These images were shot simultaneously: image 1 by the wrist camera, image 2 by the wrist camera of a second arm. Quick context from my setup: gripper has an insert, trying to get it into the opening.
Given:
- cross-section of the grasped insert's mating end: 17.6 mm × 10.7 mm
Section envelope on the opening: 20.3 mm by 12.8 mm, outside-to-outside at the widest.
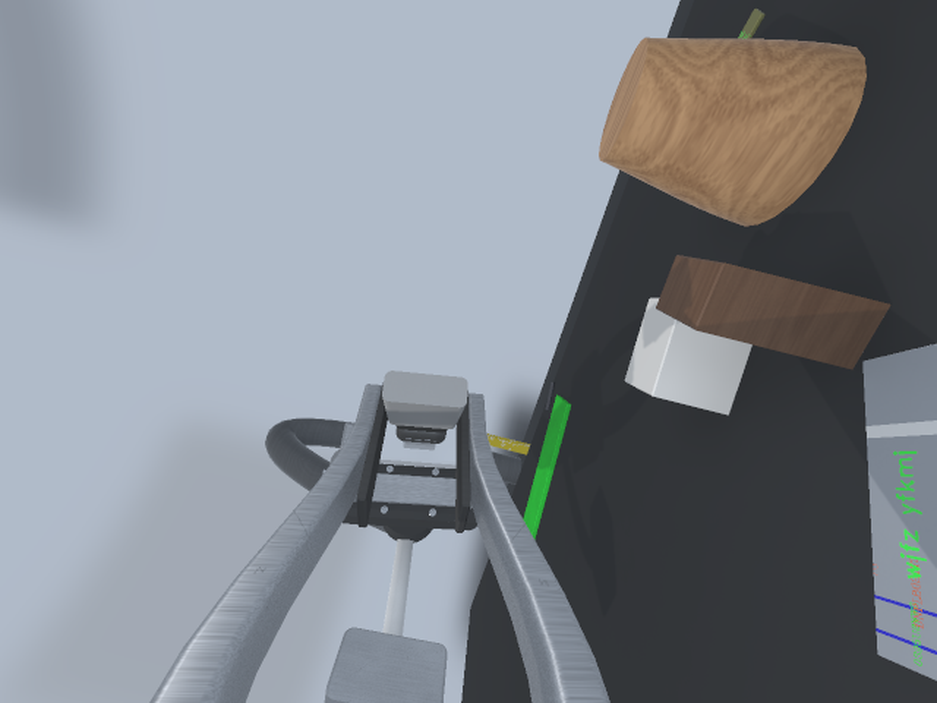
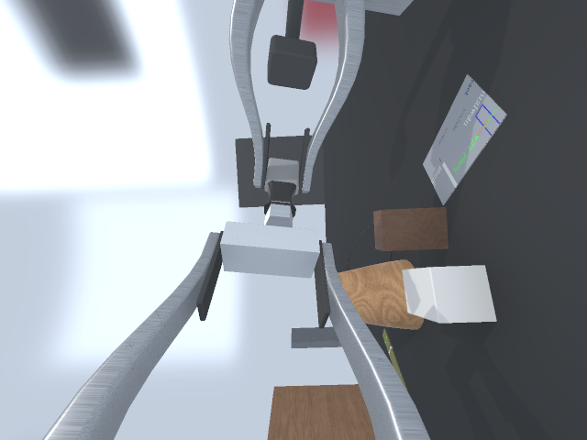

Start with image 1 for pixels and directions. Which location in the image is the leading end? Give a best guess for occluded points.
(421, 432)

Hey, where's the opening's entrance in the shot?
(420, 434)

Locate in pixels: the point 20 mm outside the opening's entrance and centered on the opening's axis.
(421, 425)

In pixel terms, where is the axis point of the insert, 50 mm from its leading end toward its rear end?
(424, 400)

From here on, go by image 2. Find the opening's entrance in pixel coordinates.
(277, 238)

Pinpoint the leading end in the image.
(279, 222)

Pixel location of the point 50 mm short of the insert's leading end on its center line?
(282, 173)

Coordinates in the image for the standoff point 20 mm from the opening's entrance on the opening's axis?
(279, 214)

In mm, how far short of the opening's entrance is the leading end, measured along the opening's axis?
11.6 mm

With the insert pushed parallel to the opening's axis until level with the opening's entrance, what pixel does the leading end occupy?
(277, 237)

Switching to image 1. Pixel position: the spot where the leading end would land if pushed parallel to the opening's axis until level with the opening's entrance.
(420, 437)
